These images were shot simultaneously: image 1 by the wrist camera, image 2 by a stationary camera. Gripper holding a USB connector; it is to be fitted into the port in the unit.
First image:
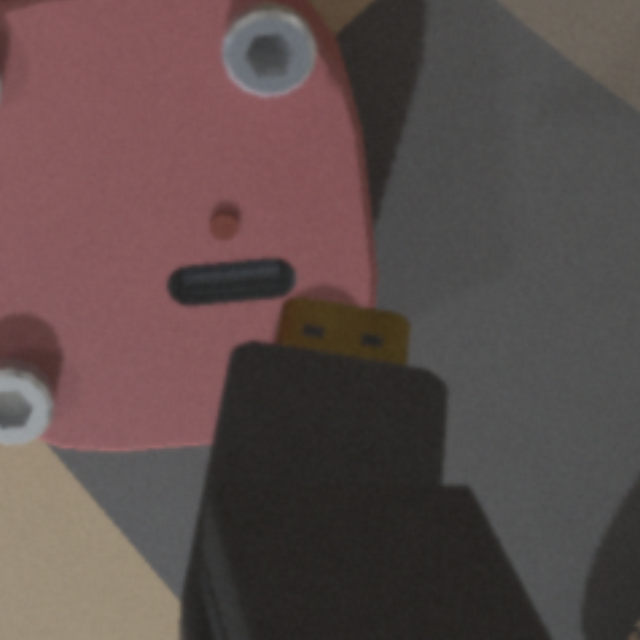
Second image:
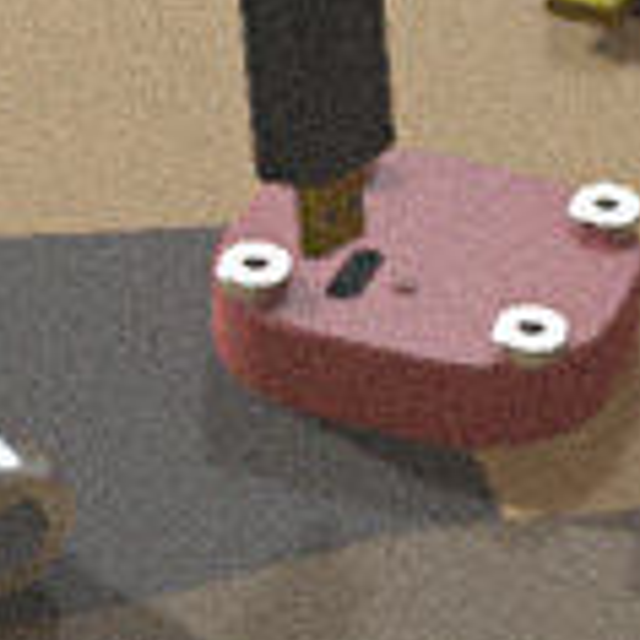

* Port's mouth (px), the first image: x=231, y=282
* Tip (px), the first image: x=345, y=315
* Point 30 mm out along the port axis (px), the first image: x=257, y=542
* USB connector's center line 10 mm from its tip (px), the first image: x=331, y=425
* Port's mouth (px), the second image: x=355, y=274
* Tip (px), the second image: x=333, y=247
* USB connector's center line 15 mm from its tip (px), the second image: x=318, y=69
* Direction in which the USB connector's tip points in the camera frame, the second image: [0.09, 0.93, 0.35]
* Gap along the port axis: 7.0 mm
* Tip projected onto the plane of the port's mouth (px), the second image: x=331, y=318
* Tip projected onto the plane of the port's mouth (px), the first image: x=335, y=265

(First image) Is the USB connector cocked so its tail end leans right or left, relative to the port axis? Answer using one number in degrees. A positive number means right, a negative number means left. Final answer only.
-12

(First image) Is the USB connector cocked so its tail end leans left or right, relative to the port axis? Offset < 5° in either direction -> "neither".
Left

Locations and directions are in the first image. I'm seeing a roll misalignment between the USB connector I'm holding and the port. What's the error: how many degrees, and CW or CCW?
10° CW

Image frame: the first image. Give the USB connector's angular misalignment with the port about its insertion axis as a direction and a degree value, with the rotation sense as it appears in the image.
clockwise 10 deg

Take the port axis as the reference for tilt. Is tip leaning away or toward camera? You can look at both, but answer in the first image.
toward

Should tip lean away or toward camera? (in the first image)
away
